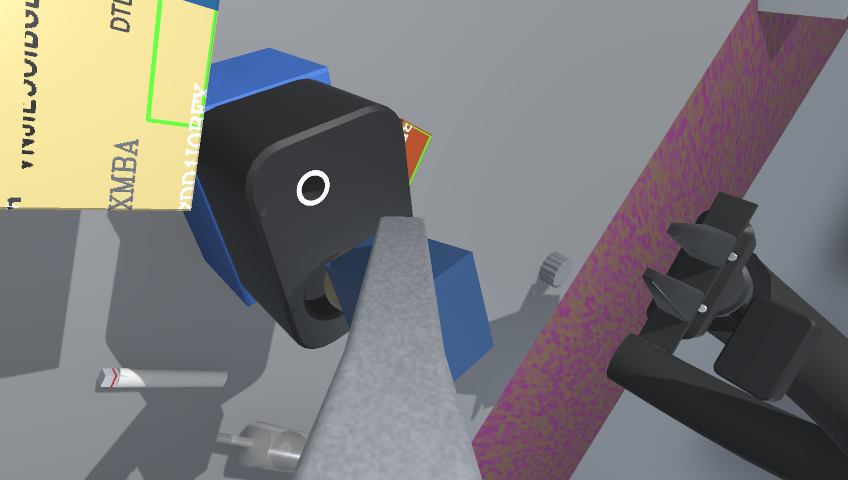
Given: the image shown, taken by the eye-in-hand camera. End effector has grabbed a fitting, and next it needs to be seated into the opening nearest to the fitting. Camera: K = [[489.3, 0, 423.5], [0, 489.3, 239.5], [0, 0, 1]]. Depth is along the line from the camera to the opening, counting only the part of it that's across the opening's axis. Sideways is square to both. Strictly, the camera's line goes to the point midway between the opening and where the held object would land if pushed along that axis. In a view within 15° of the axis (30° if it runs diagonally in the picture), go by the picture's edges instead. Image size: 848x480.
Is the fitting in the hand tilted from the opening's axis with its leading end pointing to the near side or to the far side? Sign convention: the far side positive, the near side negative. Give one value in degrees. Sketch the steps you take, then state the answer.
Leading end at (351, 278)
30 mm back along its center line: (420, 311)
If it were straight, that would be at (423, 333)
The difference has a component of 13.5 px to the near side
At about 2.3 px/mm, that's 13.5 / 2.3 = 5.9 mm
Its tail end leans asin(5.9 / 30) = 11° that way, so its leading end points to the far side
Answer: 11
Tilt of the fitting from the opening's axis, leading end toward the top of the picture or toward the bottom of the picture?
down
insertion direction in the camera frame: [-0.67, -0.40, 0.62]
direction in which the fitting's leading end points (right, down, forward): [-0.65, -0.20, 0.73]
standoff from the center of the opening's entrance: 2.5 mm
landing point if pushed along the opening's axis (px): (346, 274)
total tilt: 13°
